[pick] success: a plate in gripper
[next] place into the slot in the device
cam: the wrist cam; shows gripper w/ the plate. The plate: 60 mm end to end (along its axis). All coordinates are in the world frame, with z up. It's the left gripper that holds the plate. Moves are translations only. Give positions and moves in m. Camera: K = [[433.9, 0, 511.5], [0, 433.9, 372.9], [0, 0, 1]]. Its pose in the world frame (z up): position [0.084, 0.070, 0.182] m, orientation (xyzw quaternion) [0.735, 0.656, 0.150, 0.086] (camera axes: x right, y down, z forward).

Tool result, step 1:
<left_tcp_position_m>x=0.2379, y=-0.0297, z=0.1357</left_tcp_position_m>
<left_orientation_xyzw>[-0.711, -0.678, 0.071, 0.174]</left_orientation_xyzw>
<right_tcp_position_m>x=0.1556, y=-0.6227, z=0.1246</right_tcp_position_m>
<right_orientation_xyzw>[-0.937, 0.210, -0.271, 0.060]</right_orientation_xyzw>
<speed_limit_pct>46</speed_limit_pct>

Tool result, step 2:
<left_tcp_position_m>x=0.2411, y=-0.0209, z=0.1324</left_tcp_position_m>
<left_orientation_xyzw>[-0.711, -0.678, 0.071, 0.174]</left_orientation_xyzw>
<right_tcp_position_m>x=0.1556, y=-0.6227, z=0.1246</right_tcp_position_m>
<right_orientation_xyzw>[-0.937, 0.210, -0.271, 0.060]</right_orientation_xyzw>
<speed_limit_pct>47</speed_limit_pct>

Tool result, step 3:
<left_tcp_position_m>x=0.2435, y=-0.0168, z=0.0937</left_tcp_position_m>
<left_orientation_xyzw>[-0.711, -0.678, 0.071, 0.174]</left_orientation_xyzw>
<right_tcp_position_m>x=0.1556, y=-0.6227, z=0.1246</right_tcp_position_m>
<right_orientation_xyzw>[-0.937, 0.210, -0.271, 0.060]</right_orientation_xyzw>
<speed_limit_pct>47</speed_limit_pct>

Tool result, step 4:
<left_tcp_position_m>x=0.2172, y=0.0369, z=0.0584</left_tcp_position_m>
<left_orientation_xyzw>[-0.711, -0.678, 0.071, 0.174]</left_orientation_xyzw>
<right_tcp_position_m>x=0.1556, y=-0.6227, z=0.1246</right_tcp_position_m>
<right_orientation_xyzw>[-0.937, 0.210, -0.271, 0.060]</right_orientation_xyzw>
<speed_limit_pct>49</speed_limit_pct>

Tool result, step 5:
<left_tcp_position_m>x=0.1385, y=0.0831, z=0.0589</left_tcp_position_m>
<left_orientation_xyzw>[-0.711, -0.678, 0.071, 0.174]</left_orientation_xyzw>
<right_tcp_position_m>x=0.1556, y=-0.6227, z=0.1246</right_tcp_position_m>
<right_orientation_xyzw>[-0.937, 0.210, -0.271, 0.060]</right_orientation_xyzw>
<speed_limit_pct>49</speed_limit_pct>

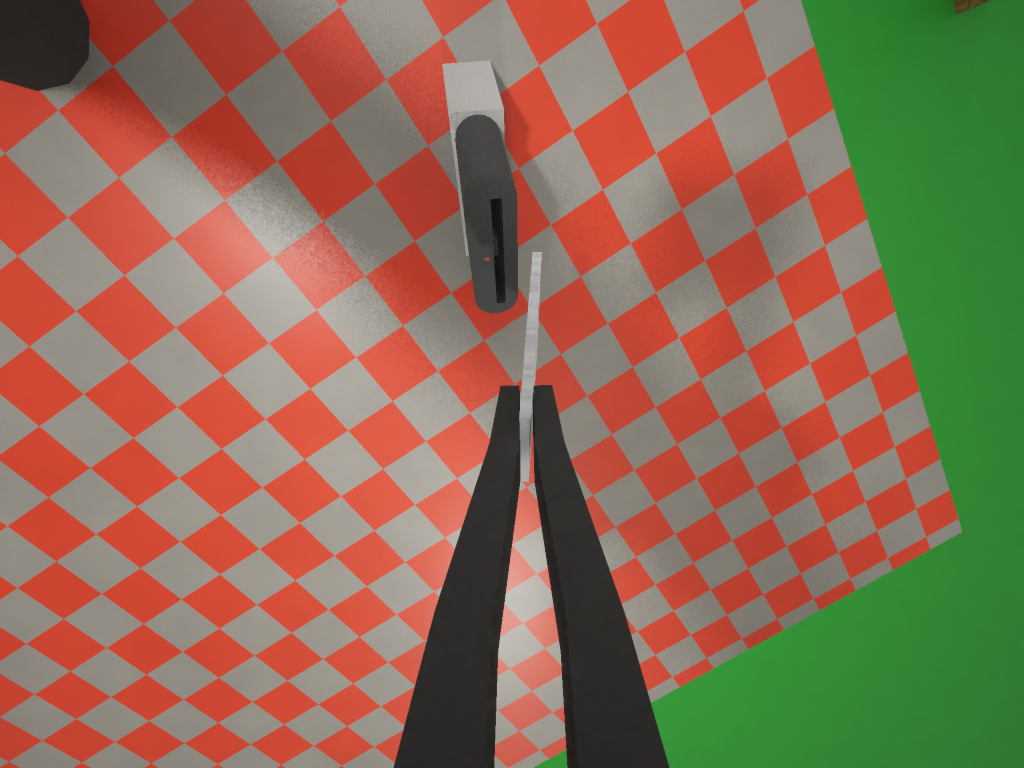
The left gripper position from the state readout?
x=0.1385, y=0.0831, z=0.0589
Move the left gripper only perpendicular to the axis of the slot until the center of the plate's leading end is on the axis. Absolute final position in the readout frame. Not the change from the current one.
x=0.1348, y=0.0725, z=0.0614
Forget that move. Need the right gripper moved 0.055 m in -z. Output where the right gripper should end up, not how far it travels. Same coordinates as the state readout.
x=0.1556, y=-0.6227, z=0.0696
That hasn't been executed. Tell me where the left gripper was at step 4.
x=0.2172, y=0.0369, z=0.0584
